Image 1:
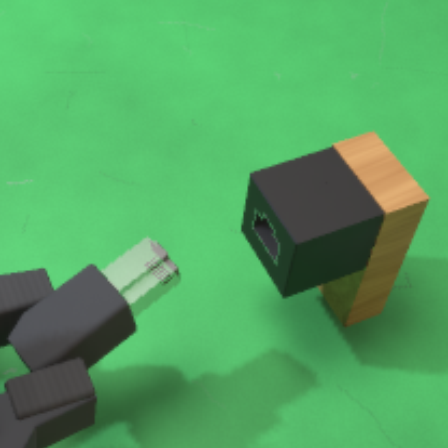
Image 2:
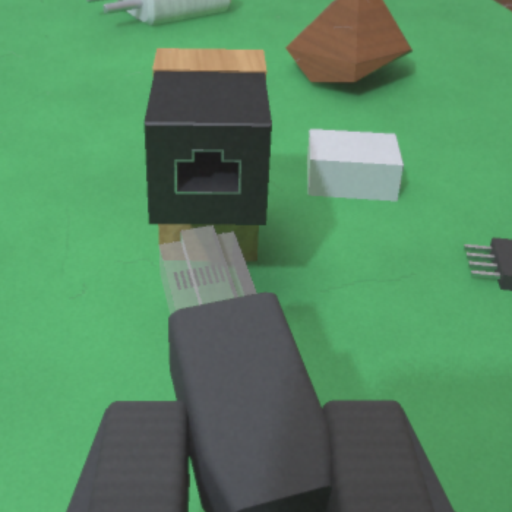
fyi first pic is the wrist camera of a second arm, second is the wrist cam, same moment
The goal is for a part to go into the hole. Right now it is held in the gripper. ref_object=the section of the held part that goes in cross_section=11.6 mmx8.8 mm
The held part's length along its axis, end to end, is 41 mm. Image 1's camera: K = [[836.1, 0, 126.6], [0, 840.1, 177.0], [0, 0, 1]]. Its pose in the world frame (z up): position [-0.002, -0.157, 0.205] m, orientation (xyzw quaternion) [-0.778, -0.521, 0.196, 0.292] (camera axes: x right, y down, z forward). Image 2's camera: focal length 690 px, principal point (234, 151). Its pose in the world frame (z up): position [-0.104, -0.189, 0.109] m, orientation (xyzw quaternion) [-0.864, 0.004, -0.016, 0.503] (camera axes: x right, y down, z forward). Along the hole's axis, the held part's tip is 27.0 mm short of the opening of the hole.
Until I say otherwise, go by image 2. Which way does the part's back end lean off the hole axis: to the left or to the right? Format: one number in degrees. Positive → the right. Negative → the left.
+15.1

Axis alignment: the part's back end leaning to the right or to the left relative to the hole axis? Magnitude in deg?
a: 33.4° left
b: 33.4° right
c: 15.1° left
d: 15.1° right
d

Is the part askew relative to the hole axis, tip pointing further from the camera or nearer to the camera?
nearer

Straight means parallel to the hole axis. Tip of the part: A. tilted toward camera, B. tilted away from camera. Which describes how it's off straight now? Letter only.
A

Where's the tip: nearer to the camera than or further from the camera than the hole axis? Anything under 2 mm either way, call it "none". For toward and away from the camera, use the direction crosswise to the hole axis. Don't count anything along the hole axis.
nearer

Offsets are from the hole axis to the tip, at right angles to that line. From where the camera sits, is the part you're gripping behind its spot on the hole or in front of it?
In front

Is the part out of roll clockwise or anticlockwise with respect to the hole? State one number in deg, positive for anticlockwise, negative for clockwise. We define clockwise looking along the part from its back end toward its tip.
+0.5
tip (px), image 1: (164, 258)
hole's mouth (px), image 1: (266, 236)
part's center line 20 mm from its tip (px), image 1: (98, 309)
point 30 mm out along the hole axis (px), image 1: (155, 274)
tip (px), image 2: (196, 251)
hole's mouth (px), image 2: (207, 176)
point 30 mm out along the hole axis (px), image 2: (205, 280)
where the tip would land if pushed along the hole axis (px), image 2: (200, 162)
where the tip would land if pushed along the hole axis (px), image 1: (265, 224)

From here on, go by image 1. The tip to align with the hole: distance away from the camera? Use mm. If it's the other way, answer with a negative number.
+2

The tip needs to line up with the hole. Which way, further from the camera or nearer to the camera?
further
